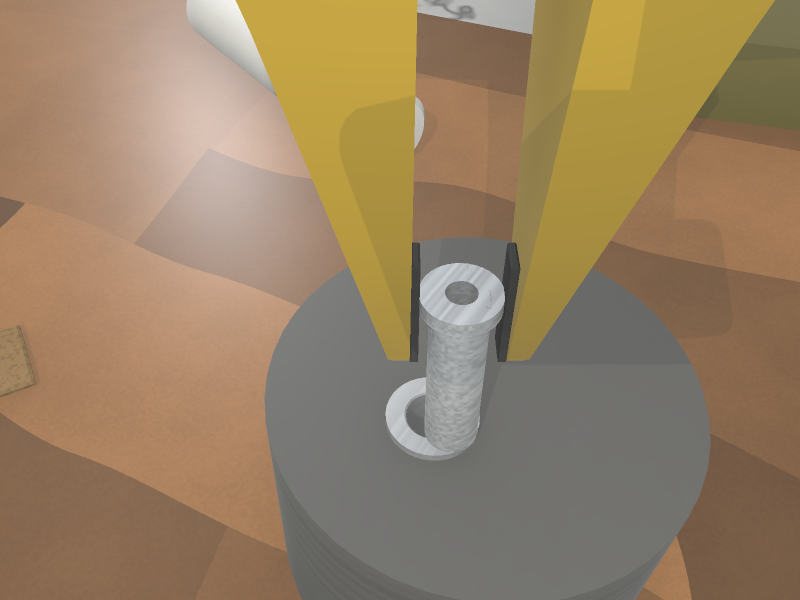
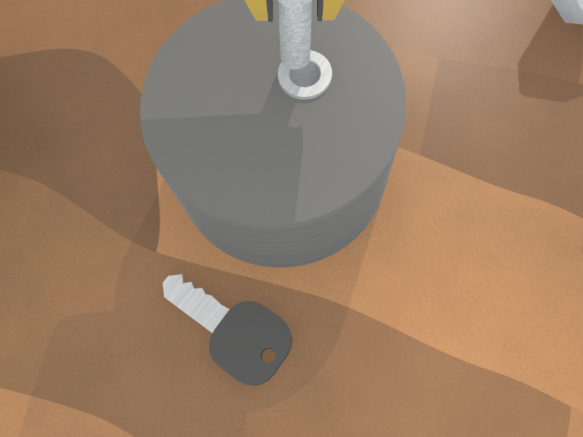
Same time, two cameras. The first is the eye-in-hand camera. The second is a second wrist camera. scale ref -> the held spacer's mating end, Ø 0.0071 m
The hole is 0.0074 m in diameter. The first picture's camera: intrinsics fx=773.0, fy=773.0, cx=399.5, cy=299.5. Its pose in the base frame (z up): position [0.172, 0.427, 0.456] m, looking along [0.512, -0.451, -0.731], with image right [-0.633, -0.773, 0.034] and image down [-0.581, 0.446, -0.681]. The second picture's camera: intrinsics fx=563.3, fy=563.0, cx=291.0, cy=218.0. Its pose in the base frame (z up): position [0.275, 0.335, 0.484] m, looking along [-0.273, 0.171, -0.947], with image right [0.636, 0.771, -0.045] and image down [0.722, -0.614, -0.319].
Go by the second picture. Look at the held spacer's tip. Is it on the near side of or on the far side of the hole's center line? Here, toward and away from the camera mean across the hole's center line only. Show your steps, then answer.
The second picture: lower end at [295, 56], hole at [304, 73]
The first picture: lower end at [450, 429], hole at [432, 414]
Let g be the gap along the axis, d the offset away from the second picture's camera, and s the offset to the right in the second picture
s ≈ -2.1 mm
In the second picture it looks 3.9 mm out along the axis: 0.55 g + 0.84 d + 0.01 s = 3.9
In the first picture it looks -1.7 mm out along the axis: 0.57 g - 0.81 d - 0.13 s = -1.7
Solving: g = 1.6 mm, d = 3.6 mm
=> far side

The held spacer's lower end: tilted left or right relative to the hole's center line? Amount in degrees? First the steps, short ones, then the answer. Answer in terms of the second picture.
Lower end at [295, 56]
10 mm back along its center line: [295, 31]
If it were straight, that would be at [293, 30]
The difference has a component of 1.5 px right
At about 4.47 px/mm, that's 1.5 / 4.47 = 0.3 mm
Its top leans asin(0.3 / 10) = 2° that way, so its lower end points left
=> left, 2 deg

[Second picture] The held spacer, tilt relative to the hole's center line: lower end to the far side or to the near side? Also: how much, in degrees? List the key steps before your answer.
Lower end at [295, 56]
10 mm back along its center line: [295, 31]
If it were straight, that would be at [293, 30]
The difference has a component of 0.6 px to the near side
At about 3.75 px/mm, that's 0.6 / 3.75 = 0.2 mm
Its top leans asin(0.2 / 10) = 1° that way, so its lower end points to the far side
=> far side, 1 deg

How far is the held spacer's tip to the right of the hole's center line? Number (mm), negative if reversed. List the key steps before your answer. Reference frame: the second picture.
Lower end at [295, 56], hole at [304, 73]
Gap along the axis ≈ 1.6 mm
Pushed straight in, it lands at [295, 60]
Its miss has a component of 8.6 px left
Scale that way ≈ 4.13 px/mm
Offset = 8.6 / 4.13 = 2.1 mm
=> -2.1
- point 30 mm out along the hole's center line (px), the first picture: [450, 260]
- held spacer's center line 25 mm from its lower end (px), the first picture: [461, 301]
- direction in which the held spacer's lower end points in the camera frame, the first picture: [0.00, 0.69, 0.72]
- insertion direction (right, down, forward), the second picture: [0.04, 0.32, 0.95]
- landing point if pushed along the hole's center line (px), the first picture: [449, 436]
